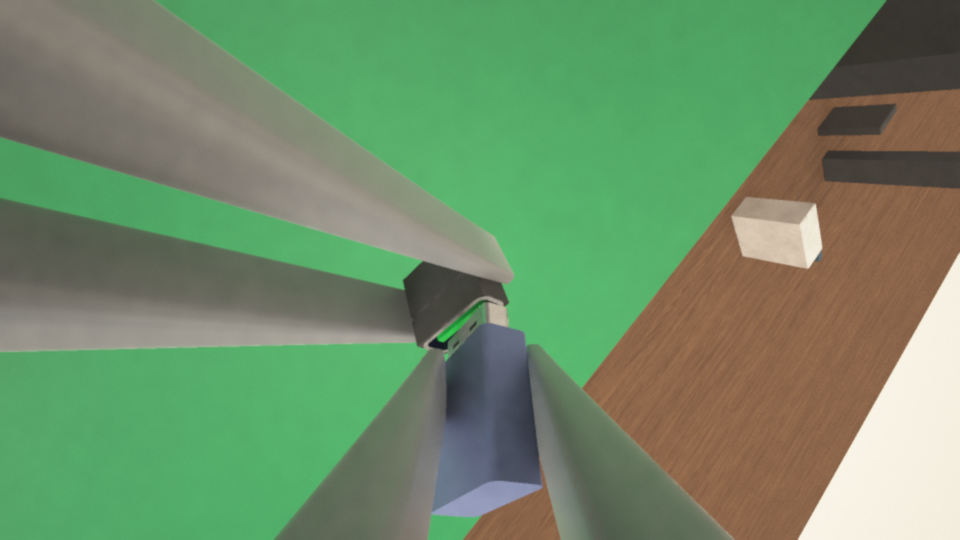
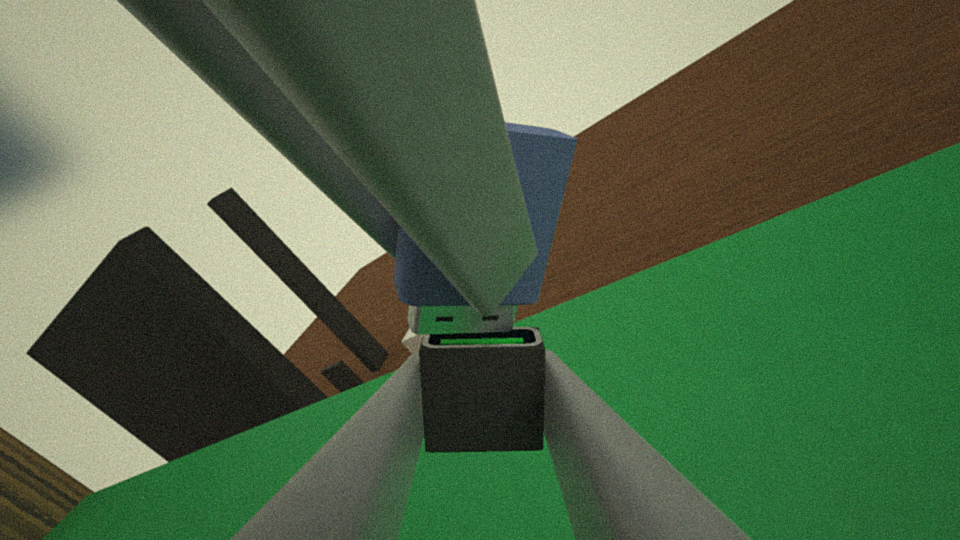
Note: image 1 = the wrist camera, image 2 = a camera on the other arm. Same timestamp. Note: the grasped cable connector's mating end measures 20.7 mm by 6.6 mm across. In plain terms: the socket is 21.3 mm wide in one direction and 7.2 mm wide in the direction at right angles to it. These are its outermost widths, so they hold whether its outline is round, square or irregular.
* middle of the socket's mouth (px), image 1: (462, 326)
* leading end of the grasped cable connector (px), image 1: (476, 326)
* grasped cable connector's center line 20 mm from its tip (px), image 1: (479, 406)
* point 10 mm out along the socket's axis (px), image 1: (473, 360)
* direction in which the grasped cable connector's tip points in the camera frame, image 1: [-0.04, -0.77, 0.63]
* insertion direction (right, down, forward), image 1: [-0.27, -0.73, 0.62]
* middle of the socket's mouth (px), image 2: (481, 337)
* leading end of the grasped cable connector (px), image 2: (460, 324)
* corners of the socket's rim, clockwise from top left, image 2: (430, 330), (532, 328), (537, 343), (426, 345)
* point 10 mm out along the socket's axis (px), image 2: (481, 289)
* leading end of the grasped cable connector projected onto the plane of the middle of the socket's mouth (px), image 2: (461, 338)
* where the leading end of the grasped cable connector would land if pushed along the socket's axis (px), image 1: (473, 316)

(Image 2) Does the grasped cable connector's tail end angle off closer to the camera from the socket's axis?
yes

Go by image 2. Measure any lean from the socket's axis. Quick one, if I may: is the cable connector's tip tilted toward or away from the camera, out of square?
Away

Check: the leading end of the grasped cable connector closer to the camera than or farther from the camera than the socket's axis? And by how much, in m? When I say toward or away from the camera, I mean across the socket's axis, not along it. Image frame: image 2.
0.000 m

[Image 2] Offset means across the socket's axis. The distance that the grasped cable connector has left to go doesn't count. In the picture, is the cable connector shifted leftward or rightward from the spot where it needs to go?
It's shifted leftward.

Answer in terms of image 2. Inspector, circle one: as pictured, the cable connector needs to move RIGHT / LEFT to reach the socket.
Right

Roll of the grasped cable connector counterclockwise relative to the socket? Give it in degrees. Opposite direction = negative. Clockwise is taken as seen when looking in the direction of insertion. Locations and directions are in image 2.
18

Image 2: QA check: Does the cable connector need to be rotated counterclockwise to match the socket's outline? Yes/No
No

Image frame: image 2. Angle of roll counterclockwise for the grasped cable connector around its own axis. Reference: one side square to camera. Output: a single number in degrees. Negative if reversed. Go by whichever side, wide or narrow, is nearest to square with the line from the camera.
20

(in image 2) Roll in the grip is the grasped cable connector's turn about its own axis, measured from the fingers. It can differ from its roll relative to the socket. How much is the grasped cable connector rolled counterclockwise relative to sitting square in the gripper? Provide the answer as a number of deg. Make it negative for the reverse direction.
-29

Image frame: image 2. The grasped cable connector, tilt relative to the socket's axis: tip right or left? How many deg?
10° left

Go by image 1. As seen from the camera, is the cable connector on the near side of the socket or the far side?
near

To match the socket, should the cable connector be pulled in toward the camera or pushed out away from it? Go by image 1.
Pushed out
